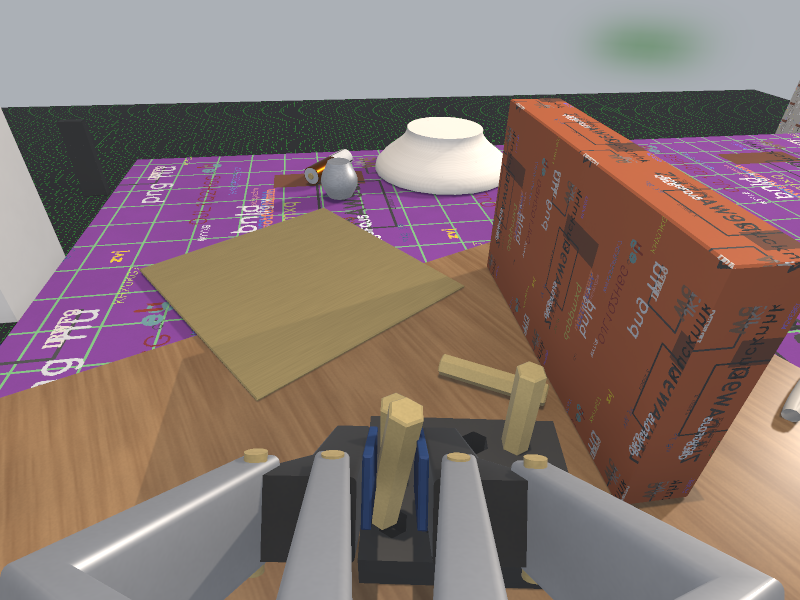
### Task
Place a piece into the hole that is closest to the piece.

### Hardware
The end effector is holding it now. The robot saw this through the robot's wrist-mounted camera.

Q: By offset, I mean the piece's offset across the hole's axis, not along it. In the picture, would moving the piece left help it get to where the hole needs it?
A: No
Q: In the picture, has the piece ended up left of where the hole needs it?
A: Yes
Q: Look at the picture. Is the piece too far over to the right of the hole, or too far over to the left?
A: left
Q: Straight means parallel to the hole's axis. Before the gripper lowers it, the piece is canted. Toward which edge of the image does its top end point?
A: Right
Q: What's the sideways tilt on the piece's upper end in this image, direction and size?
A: Right, 7°
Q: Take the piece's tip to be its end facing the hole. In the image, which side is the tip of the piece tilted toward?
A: Left
